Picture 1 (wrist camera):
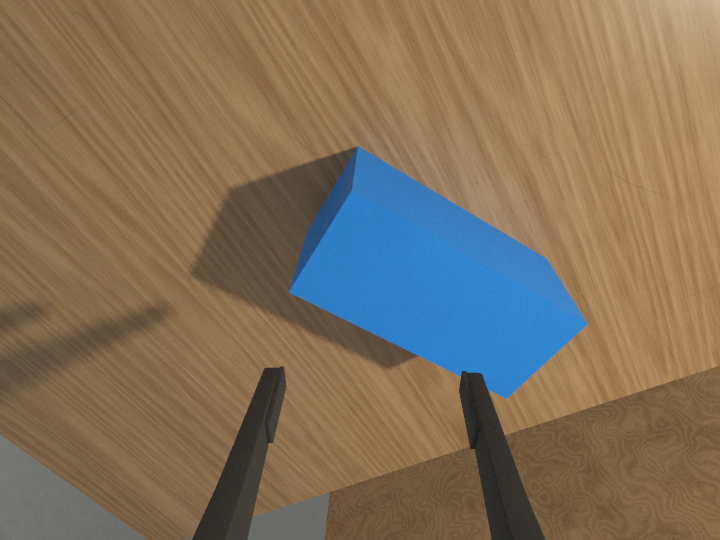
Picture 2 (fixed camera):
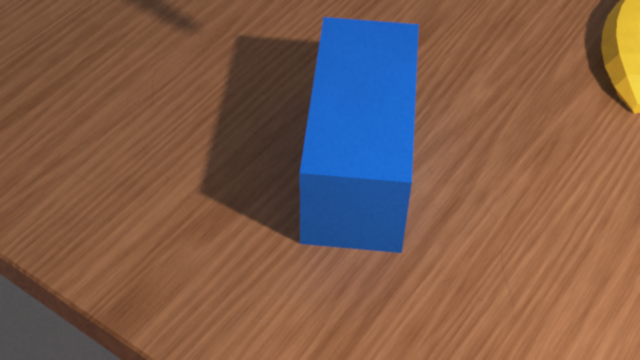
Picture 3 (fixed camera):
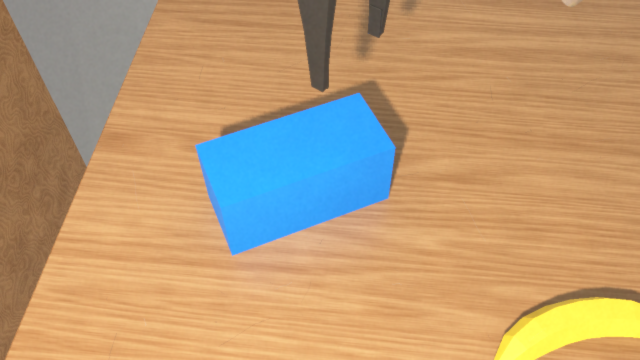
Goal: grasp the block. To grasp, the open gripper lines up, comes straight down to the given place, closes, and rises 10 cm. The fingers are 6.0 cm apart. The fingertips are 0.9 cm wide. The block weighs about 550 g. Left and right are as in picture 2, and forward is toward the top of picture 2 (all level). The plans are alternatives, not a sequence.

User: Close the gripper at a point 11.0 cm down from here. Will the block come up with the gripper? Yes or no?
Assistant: No

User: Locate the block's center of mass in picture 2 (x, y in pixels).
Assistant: [361, 130]

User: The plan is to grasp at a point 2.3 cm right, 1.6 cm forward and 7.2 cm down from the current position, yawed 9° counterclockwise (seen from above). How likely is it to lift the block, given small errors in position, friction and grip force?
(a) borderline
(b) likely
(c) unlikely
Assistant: c

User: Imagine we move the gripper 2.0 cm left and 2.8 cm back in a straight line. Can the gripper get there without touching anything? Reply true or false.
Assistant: true

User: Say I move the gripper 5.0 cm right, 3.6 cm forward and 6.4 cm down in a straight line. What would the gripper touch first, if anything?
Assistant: Nothing
